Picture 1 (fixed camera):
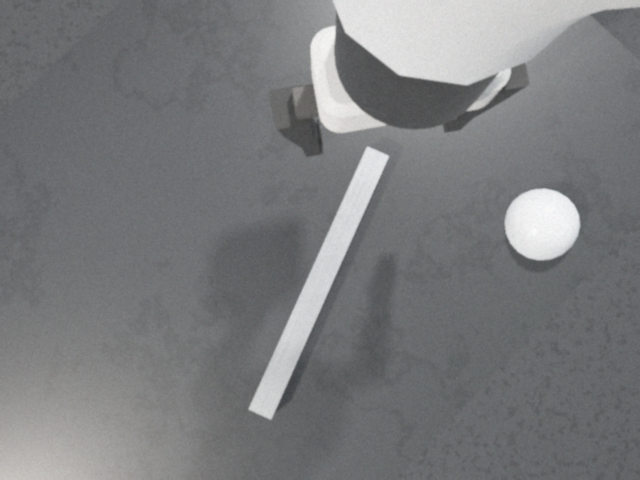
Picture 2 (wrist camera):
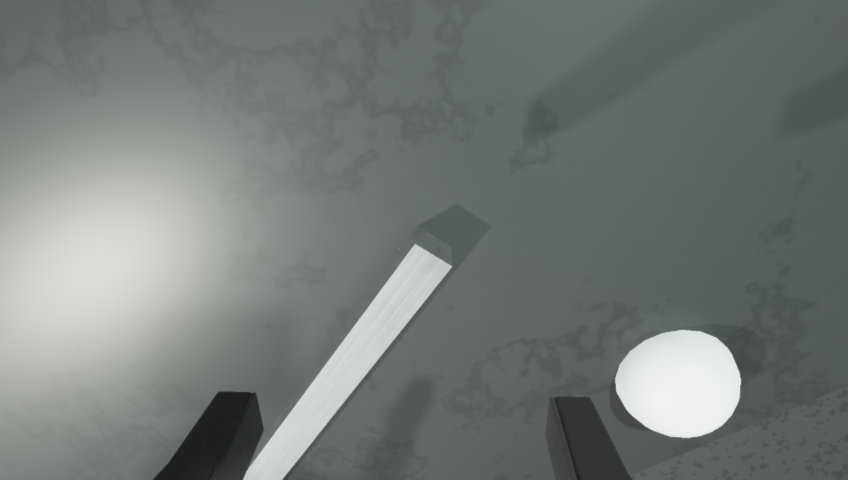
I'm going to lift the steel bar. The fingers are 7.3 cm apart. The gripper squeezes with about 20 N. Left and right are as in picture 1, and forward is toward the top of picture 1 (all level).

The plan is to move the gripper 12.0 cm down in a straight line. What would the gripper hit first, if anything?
The table
